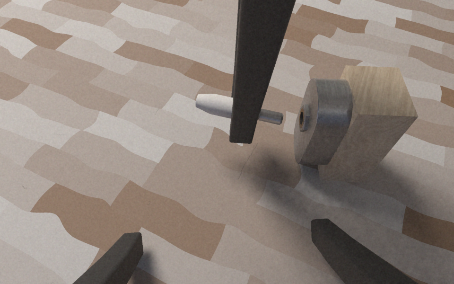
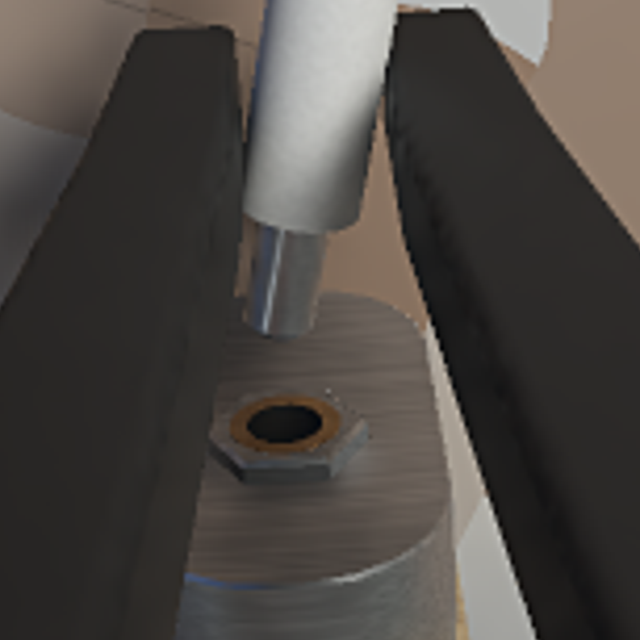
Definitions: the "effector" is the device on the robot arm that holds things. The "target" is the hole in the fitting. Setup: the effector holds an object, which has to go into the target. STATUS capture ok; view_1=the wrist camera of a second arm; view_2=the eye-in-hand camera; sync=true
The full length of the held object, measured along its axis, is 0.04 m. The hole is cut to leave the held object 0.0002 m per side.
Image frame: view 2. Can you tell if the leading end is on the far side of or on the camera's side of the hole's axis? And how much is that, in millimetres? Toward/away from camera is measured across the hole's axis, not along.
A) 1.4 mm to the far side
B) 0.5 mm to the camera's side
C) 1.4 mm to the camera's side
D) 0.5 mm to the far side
A
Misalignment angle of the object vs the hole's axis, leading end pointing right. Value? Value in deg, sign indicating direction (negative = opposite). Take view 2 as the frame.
-12.4
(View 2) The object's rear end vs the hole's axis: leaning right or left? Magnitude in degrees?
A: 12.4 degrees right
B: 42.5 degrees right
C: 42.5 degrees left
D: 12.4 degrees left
A
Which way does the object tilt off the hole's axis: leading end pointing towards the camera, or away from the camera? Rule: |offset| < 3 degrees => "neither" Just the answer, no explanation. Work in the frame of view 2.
neither
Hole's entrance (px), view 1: x=301, y=118
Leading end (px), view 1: x=282, y=119
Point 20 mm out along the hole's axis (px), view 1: x=256, y=116
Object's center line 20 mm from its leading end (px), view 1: x=239, y=109
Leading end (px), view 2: x=276, y=328
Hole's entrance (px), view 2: x=285, y=424
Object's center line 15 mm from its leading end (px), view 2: x=305, y=157
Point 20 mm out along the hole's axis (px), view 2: x=265, y=200
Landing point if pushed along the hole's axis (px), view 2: x=284, y=415
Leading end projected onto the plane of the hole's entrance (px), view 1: x=300, y=120
